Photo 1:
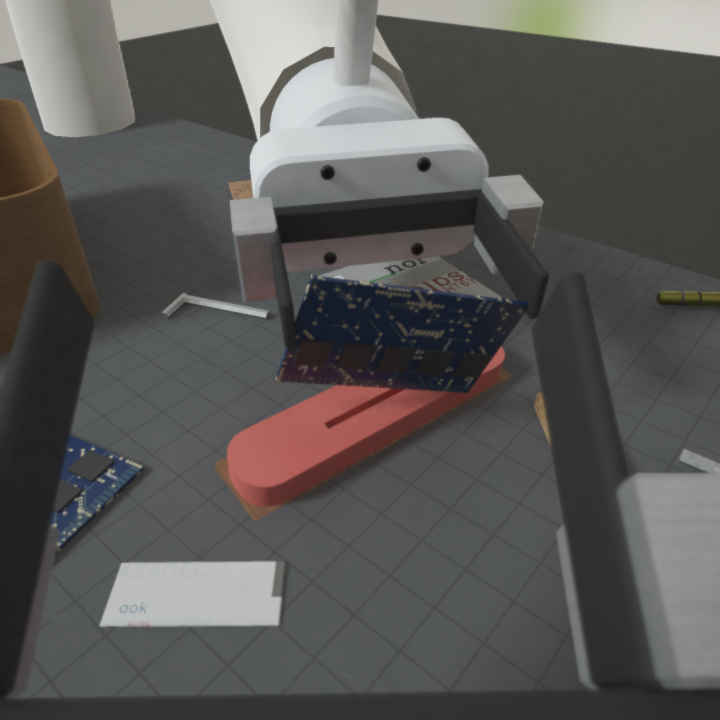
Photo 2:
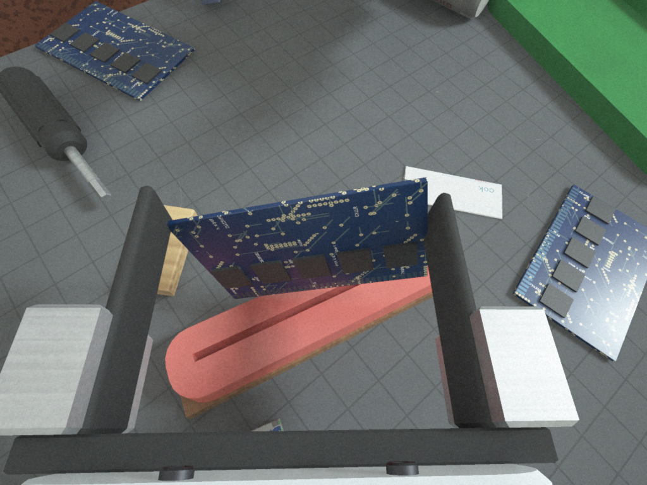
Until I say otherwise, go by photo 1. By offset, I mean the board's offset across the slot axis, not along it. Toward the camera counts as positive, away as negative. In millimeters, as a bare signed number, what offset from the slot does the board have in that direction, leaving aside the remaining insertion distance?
11.2
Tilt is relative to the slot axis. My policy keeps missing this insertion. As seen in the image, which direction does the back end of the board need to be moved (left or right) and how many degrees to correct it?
Left, 14 degrees
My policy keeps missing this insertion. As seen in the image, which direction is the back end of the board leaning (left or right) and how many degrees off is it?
Right, 14 degrees
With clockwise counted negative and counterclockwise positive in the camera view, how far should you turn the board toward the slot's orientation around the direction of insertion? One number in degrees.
+25°
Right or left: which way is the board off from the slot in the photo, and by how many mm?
Left, 10.6 mm
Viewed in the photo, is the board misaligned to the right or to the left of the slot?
Left
